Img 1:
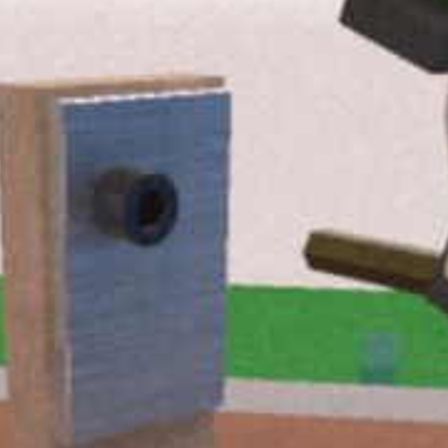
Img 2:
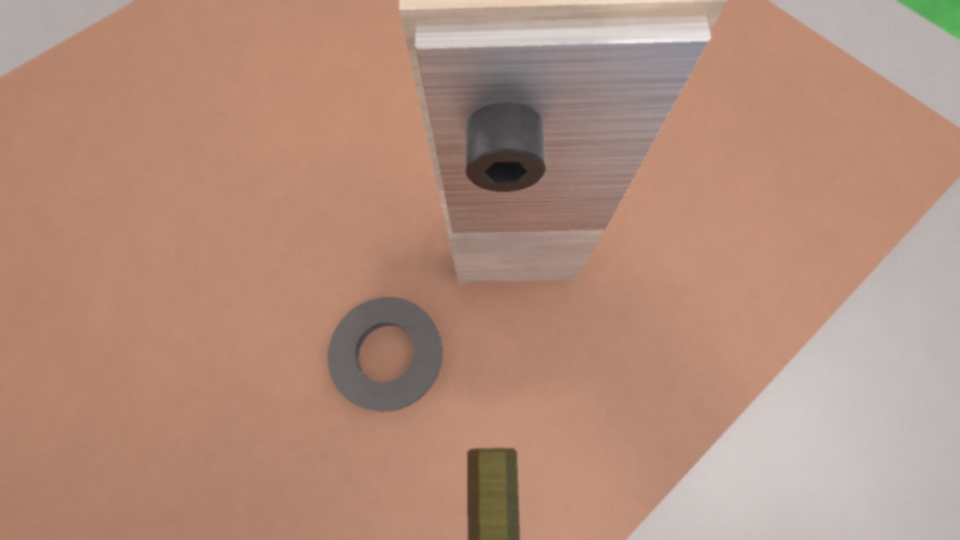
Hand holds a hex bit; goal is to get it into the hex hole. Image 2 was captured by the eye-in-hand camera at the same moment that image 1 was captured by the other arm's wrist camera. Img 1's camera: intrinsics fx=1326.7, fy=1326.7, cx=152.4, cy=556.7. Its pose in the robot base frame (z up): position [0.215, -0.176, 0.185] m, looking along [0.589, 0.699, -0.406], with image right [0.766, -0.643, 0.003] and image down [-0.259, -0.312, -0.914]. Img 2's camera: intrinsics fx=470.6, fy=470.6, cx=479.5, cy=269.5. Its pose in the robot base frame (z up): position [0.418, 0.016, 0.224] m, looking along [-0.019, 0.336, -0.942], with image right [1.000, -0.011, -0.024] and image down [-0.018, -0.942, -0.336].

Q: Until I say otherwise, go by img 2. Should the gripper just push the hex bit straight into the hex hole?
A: No. Move the hex bit 4.2 mm to the right. Then slide it straight in.
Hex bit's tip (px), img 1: [315, 248]
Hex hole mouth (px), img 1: [151, 209]
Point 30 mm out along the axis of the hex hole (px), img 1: [238, 227]
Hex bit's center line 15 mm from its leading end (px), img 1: [370, 260]
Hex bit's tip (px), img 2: [492, 448]
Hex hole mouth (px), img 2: [505, 173]
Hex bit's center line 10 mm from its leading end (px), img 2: [493, 509]
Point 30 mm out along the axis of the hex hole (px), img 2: [510, 302]
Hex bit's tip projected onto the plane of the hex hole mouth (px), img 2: [487, 173]
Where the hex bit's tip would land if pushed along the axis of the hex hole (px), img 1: [138, 212]
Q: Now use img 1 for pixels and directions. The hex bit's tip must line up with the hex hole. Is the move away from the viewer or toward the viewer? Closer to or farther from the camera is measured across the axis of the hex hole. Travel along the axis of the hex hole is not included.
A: Away
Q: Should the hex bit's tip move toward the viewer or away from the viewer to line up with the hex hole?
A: Away
